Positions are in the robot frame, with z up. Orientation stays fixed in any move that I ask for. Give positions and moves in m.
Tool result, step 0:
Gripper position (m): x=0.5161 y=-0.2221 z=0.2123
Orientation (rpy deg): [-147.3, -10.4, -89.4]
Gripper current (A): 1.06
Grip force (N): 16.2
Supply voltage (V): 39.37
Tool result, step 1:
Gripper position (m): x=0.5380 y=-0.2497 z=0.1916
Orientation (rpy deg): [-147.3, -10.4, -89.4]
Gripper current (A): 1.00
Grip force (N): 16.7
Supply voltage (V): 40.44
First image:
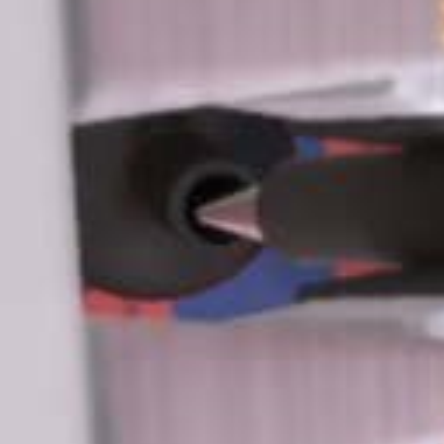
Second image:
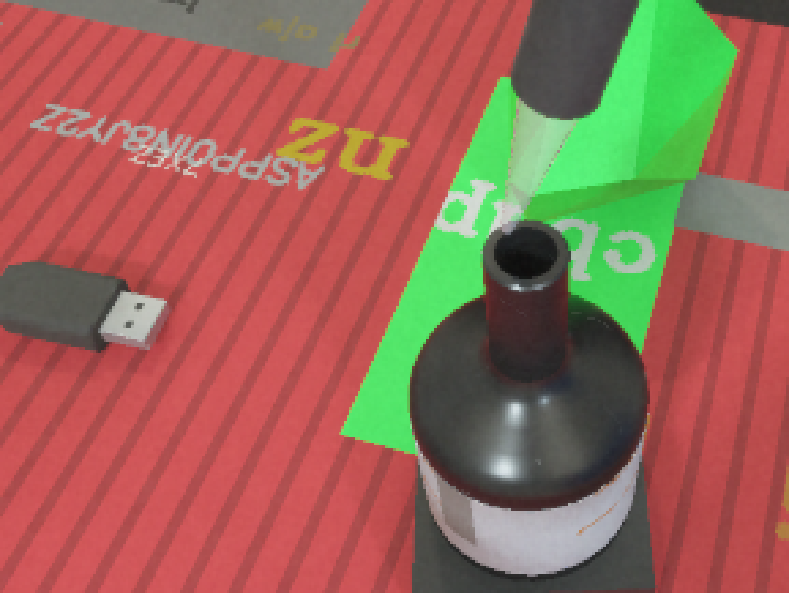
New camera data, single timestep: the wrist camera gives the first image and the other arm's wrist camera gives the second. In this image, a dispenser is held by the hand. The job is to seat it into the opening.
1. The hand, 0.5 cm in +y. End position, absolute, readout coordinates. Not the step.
x=0.5380 y=-0.2447 z=0.1916
